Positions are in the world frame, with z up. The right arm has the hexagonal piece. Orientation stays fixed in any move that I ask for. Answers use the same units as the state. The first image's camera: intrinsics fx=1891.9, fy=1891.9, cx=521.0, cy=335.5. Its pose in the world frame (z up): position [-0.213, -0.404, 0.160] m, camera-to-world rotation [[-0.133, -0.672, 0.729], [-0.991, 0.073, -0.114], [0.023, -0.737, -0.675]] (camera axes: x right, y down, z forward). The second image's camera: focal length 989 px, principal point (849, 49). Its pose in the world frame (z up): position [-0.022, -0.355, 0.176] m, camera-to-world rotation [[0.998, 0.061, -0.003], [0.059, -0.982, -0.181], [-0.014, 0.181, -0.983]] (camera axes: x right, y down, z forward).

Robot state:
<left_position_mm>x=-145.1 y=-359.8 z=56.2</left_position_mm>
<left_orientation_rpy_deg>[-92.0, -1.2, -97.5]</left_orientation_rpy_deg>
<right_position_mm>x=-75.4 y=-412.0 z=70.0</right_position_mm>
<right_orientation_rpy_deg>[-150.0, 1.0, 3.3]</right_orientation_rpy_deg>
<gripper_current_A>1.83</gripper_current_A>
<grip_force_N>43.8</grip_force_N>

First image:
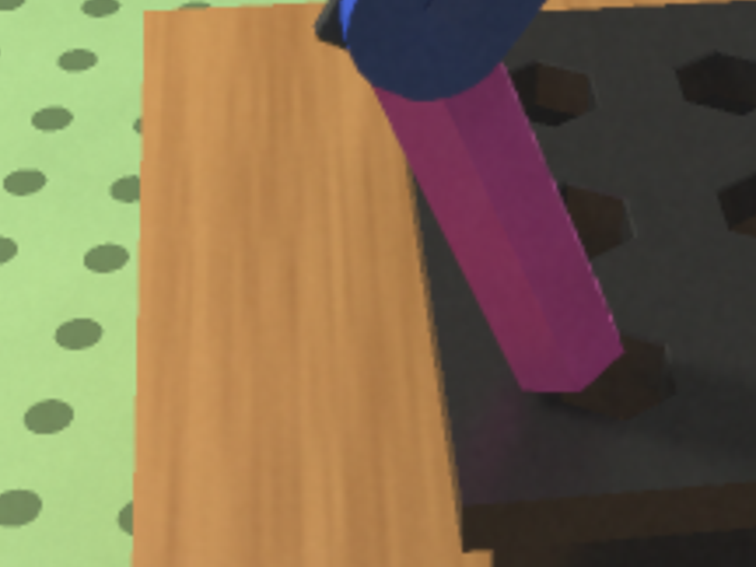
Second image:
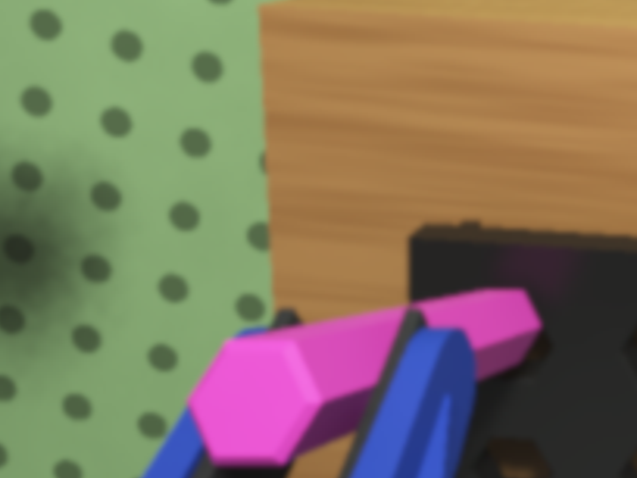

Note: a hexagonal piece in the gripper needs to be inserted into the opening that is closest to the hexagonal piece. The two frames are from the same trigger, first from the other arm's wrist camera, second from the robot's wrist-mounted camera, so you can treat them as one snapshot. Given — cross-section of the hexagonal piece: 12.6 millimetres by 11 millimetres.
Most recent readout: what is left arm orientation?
[-92.0, -1.2, -97.5]
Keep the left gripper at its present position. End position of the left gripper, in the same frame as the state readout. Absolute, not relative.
x=-145.1 y=-359.8 z=56.2
